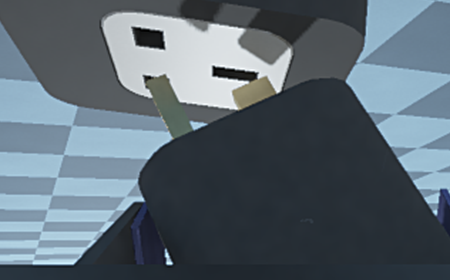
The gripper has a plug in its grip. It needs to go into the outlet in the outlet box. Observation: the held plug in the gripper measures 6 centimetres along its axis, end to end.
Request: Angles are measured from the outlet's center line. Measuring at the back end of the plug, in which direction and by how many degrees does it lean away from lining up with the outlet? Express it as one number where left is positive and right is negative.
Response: -27°

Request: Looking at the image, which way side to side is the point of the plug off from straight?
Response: Left

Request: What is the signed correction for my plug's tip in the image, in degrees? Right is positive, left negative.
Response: 27°

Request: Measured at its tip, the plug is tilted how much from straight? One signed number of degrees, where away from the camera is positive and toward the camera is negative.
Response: +23°

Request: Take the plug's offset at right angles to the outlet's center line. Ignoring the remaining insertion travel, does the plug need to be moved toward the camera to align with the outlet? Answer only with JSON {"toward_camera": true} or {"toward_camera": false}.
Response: {"toward_camera": false}

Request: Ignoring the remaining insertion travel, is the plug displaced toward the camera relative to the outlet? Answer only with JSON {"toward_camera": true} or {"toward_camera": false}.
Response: {"toward_camera": true}

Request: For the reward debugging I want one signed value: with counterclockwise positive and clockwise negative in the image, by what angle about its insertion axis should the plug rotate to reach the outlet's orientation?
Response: -10°

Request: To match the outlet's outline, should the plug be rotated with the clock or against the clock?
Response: with

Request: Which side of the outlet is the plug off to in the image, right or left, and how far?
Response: Right, 4 mm
